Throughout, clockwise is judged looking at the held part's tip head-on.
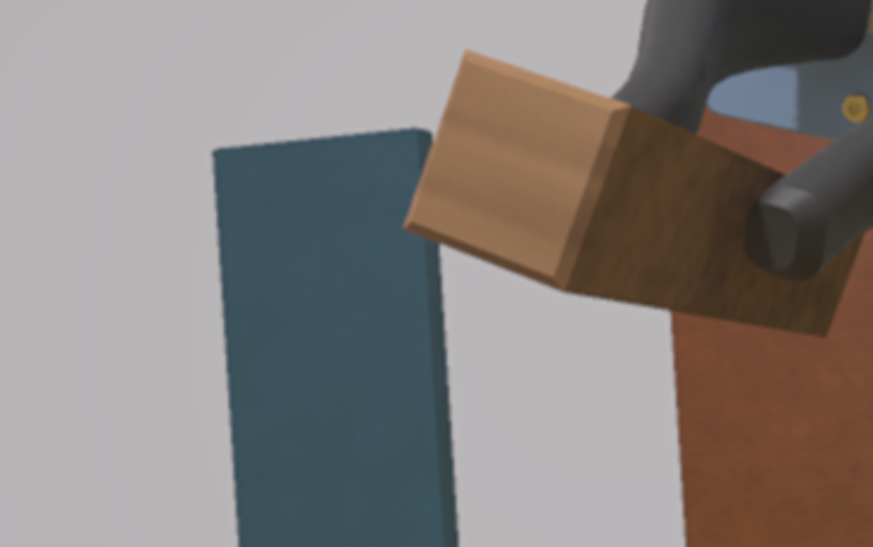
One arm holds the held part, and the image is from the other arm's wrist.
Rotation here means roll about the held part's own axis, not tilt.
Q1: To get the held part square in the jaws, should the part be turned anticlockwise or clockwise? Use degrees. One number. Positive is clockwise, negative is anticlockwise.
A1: -6
